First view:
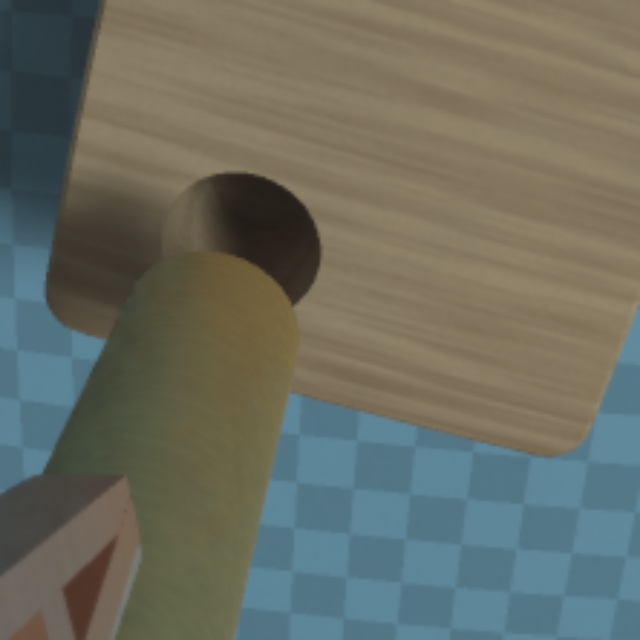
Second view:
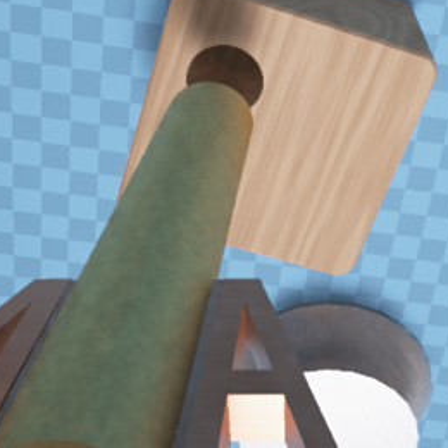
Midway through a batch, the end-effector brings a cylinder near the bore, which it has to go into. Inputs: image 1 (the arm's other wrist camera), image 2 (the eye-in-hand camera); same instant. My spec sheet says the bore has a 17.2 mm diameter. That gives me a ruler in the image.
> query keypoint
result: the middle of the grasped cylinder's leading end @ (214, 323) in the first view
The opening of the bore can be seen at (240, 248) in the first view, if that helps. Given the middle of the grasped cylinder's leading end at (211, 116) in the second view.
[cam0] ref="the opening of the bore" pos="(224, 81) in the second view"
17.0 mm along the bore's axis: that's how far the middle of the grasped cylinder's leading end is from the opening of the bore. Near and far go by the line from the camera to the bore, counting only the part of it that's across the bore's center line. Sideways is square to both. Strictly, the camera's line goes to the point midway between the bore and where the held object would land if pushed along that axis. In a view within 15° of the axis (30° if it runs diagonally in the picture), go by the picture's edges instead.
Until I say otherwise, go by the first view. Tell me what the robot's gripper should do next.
It's lined up and straight, so push it straight in.
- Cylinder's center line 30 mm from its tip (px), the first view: (149, 505)
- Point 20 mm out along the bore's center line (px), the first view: (207, 337)
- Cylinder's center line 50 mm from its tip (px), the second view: (142, 302)
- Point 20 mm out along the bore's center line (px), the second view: (209, 123)
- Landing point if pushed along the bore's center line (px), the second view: (224, 81)
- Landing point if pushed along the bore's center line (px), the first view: (241, 248)
